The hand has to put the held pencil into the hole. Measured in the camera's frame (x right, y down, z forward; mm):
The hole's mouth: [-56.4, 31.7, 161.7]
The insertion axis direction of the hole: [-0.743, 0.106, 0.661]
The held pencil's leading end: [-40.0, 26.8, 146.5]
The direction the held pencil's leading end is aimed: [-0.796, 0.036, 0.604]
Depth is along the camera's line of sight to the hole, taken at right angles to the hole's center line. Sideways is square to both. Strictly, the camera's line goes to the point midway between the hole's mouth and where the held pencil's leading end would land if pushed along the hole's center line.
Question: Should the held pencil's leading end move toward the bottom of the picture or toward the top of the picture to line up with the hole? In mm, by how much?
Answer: 2 mm down
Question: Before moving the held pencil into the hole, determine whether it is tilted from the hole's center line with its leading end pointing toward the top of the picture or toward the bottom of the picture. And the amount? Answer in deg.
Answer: 3° up
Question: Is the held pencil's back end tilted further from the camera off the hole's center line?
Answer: Yes
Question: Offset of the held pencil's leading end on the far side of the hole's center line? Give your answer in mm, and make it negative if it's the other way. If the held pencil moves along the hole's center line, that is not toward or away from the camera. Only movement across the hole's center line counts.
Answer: -1
